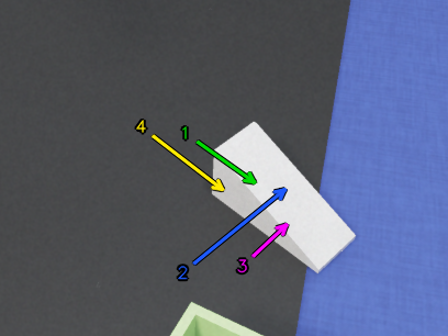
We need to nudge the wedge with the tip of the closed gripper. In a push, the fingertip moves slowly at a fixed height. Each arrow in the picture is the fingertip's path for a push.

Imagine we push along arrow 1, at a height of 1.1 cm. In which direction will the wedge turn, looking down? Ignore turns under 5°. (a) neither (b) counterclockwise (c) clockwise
a
